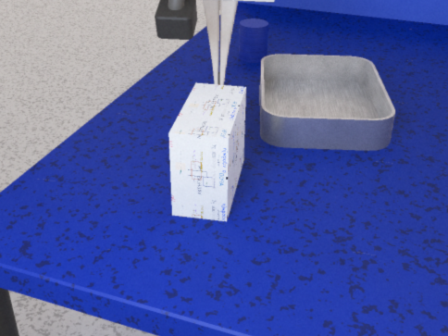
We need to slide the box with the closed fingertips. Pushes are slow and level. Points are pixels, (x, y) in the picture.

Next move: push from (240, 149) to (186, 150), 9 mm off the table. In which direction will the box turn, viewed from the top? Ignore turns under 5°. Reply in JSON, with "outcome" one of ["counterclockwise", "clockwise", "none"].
{"outcome": "counterclockwise"}
